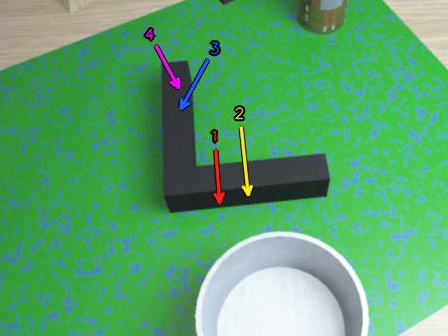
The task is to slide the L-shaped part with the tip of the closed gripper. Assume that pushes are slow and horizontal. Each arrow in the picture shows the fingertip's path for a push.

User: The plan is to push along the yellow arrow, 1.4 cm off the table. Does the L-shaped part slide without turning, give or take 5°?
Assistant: No
